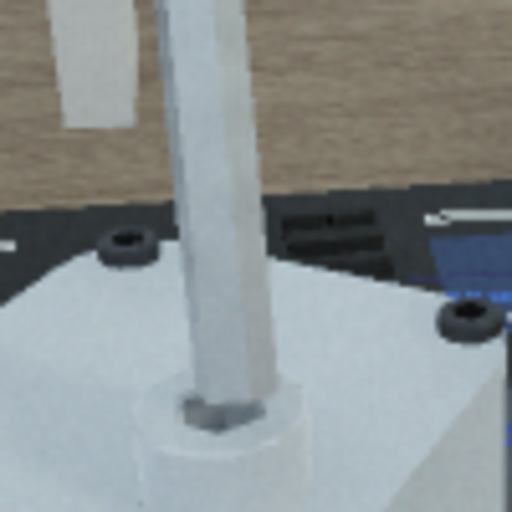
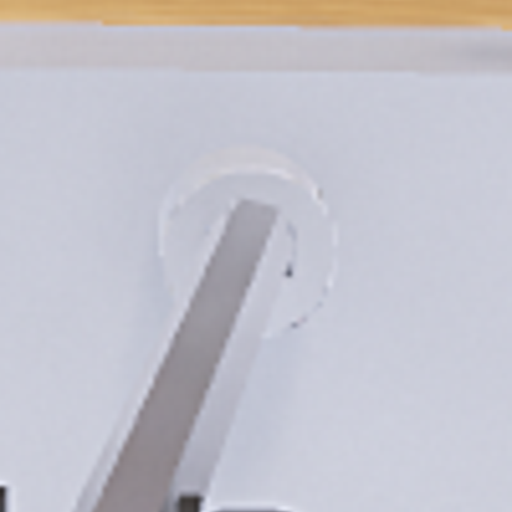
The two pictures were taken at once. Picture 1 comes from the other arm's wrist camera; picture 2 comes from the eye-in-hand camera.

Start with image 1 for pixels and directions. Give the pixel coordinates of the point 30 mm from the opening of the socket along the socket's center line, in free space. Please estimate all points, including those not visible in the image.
(187, 70)

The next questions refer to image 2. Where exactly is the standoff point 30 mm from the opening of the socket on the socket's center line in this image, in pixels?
(283, 368)

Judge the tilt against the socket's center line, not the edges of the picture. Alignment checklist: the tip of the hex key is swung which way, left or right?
right

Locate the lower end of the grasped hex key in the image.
(253, 234)

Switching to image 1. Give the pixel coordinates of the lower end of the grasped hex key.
(238, 397)

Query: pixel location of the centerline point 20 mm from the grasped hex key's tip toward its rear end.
(214, 159)

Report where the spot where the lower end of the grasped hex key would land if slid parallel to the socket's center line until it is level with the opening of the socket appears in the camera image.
(239, 411)

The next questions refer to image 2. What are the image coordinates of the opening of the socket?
(250, 254)

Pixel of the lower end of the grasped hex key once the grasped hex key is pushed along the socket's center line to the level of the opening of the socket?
(252, 230)

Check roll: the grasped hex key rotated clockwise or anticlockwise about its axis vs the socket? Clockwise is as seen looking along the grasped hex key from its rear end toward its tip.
anticlockwise

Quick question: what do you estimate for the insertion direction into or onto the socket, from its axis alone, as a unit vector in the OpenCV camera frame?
[-0.07, -0.12, 0.99]

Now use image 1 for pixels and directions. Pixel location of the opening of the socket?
(220, 406)

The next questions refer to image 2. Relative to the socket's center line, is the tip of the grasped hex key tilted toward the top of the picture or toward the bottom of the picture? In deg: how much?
9 deg up

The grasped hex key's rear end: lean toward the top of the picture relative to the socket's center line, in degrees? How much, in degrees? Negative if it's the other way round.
-9

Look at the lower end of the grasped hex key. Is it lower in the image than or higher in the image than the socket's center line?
higher

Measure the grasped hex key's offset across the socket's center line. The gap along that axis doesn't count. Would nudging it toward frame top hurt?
Yes

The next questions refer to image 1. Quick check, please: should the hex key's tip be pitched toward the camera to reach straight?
No

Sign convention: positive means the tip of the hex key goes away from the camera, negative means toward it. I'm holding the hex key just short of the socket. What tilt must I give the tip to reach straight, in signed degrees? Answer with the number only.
16

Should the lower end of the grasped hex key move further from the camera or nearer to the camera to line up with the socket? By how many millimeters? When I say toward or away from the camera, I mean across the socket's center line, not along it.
1.2 mm further
